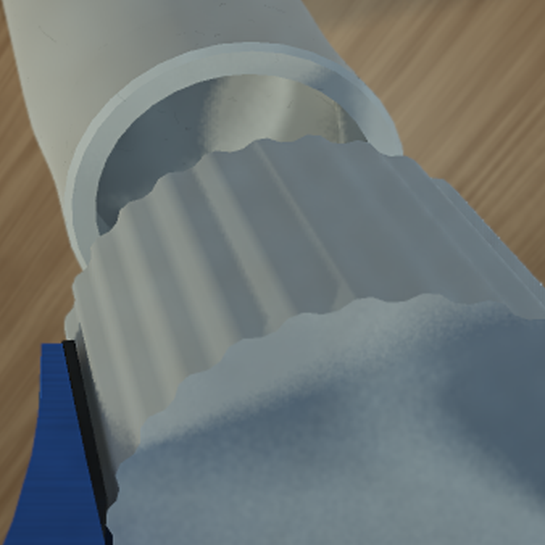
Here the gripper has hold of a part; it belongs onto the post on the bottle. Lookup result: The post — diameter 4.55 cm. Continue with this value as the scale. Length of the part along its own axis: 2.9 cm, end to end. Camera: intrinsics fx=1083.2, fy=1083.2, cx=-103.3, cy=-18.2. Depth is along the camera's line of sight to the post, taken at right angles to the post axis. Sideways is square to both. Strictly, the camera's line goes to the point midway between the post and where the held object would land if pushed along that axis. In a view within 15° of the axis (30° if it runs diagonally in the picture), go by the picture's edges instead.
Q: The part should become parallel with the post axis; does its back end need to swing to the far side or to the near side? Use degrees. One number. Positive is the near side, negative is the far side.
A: 0
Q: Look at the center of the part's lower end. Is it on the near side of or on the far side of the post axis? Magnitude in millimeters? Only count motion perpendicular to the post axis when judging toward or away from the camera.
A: 6 mm to the far side
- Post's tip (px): (235, 201)
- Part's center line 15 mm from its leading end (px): (325, 417)
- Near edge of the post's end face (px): (168, 70)
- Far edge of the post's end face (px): (296, 320)
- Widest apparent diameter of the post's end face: 333 px
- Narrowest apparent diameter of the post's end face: 278 px
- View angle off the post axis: 35 degrees
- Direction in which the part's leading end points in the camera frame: [0.01, -0.34, 0.94]
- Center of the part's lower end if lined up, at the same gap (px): (278, 283)
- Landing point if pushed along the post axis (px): (237, 242)
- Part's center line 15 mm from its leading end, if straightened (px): (325, 417)
